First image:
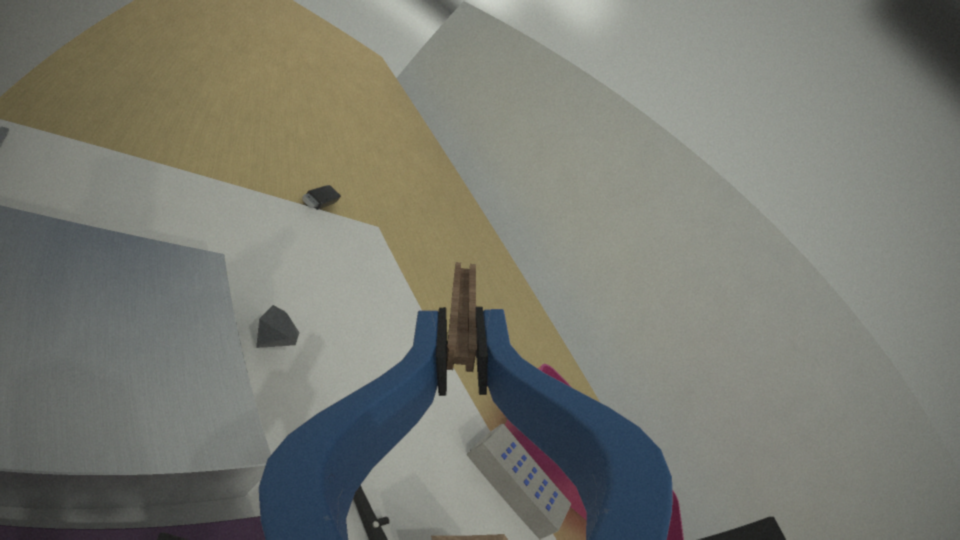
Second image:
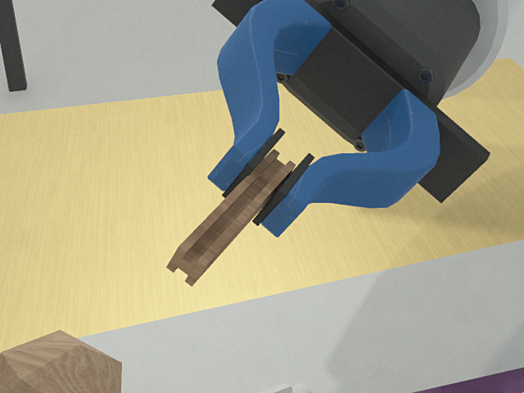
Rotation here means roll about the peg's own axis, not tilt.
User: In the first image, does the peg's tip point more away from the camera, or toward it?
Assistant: away
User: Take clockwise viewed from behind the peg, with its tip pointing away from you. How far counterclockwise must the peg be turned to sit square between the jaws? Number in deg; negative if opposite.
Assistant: 7
